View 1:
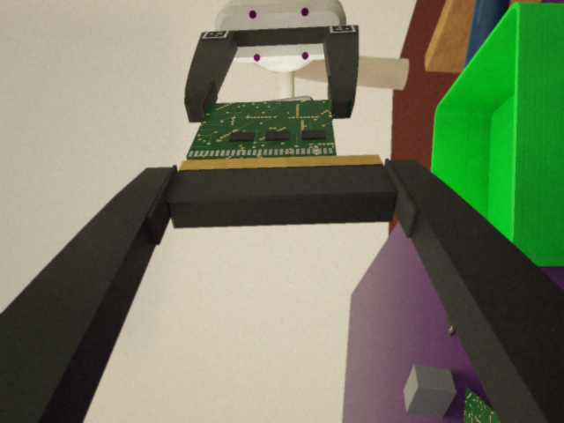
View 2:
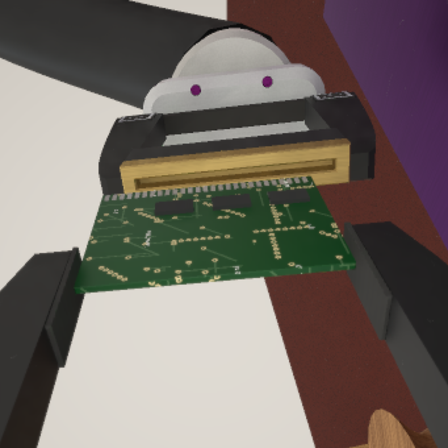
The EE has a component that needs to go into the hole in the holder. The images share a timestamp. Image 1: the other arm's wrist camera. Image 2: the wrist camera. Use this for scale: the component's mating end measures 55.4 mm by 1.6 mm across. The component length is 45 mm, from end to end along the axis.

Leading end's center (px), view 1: (260, 157)
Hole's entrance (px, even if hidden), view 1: (281, 171)
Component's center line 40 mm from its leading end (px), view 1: (268, 107)
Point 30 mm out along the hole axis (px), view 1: (280, 135)
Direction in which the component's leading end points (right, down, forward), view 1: [-0.04, 0.68, -0.73]
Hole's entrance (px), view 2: (234, 175)
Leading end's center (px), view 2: (206, 188)
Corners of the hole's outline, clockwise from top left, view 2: (135, 180), (335, 159), (335, 169), (137, 189)
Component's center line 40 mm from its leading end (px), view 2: (213, 266)
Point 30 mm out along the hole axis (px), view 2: (234, 209)
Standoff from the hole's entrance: 11 mm
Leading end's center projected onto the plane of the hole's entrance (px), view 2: (208, 177)
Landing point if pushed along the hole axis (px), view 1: (259, 171)
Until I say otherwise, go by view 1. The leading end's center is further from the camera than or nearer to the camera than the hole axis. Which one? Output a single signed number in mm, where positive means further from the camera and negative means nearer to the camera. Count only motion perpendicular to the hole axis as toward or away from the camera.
1
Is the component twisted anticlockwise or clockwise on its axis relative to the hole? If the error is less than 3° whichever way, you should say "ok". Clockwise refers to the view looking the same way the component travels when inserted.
ok
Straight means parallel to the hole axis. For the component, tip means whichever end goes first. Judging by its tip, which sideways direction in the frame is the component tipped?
Left
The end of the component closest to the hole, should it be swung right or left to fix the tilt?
It should be swung right.
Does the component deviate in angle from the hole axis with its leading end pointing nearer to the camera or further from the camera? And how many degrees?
Further, 7.0°
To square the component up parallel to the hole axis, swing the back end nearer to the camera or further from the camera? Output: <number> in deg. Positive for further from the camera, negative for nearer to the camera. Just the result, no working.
7.0
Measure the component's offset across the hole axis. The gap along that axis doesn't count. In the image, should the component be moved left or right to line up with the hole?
Right
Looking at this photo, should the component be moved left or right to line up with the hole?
It should be moved right.
